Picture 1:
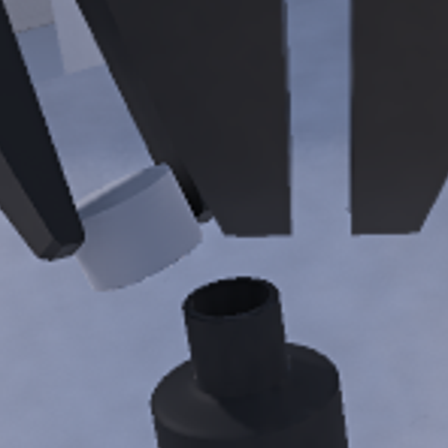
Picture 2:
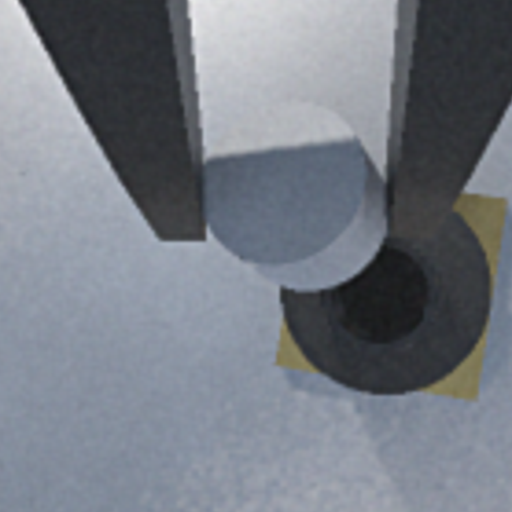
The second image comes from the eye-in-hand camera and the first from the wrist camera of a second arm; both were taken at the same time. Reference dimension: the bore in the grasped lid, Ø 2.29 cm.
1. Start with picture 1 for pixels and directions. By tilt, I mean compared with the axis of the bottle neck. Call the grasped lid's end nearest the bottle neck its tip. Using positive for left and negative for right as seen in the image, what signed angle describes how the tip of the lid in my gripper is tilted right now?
-17°

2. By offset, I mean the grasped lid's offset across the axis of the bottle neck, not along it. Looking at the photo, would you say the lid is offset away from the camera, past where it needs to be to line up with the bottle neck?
Yes

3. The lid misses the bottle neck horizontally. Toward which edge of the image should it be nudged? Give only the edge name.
right

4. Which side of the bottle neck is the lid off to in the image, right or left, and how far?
Left, 16.3 mm

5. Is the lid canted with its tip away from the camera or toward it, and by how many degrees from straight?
Tip toward the camera, 9°

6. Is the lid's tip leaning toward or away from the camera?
It's leaning toward the camera.

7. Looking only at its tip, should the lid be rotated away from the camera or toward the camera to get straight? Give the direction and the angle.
Away from the camera, 9°
